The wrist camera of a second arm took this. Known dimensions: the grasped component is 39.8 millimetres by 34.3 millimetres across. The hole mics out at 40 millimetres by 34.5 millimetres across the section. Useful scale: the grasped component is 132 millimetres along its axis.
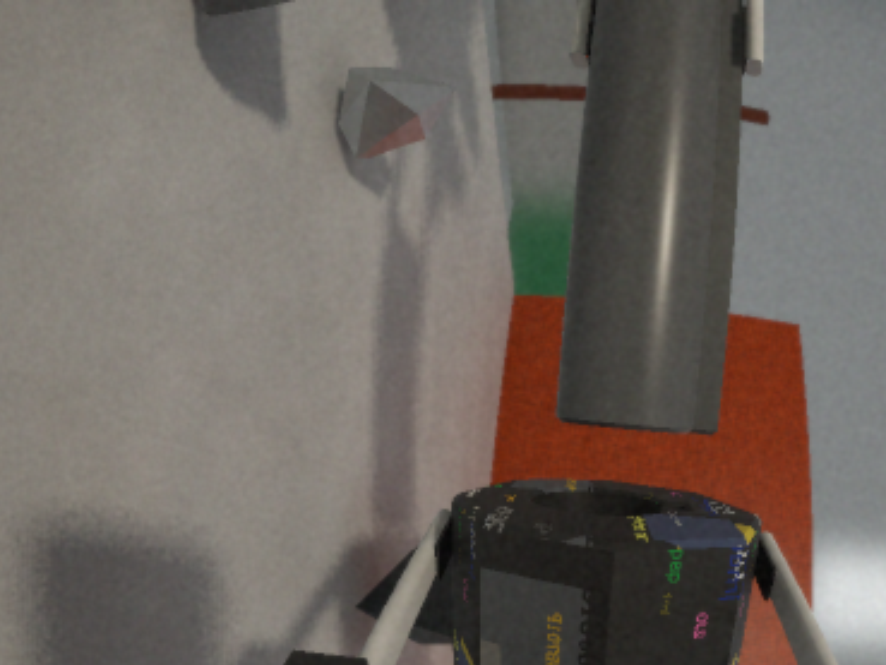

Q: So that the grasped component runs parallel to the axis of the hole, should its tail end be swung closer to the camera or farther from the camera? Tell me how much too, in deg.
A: 0.4 degrees closer
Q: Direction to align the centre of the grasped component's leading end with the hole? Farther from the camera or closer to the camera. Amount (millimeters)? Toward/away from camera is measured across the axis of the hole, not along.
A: Hard to tell from this view: somewhere between 3 mm closer and 11 mm farther. I'd look again from closer, or from another side.
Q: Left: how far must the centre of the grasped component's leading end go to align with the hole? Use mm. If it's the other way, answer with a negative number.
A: 5
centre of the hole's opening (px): (599, 499)
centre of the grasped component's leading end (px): (624, 425)
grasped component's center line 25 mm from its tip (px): (632, 327)
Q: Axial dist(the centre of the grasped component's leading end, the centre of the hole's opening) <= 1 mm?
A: no
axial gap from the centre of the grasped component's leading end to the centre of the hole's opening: 19 mm
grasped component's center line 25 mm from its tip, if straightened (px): (632, 327)
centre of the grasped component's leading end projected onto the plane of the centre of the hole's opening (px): (618, 500)
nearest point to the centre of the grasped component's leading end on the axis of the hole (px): (604, 424)
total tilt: 0.7 degrees
